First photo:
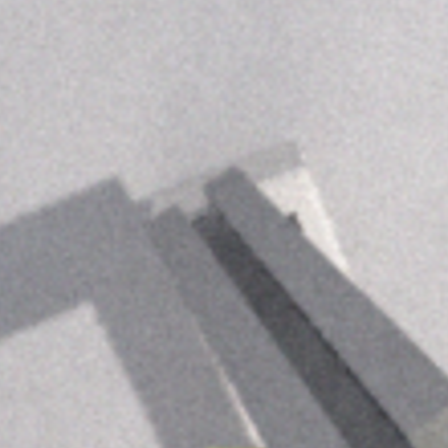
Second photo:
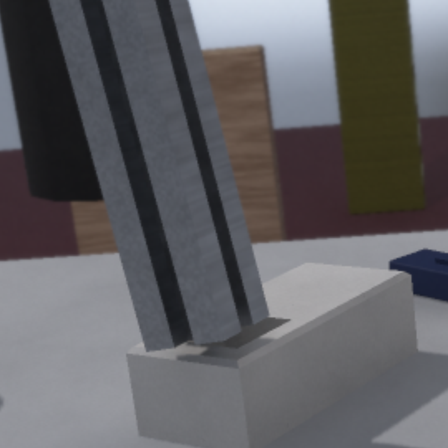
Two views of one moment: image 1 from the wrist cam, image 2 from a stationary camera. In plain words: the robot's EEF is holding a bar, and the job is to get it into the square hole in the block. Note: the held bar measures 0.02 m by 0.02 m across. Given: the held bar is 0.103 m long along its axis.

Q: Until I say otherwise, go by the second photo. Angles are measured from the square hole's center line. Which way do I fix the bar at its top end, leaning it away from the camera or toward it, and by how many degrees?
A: Toward the camera, 8°
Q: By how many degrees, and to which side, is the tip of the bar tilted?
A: 7° to the right
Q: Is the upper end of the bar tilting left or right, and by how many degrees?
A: Left, 7 degrees
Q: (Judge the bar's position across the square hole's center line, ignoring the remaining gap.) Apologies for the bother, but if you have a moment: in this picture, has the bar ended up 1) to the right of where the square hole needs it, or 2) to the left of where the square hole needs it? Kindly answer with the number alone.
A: 2
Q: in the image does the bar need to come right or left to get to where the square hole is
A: right
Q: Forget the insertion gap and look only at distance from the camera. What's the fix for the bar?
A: Move it away from the camera.
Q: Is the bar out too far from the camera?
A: No
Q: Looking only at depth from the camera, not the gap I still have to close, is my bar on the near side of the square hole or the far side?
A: It's on the near side.
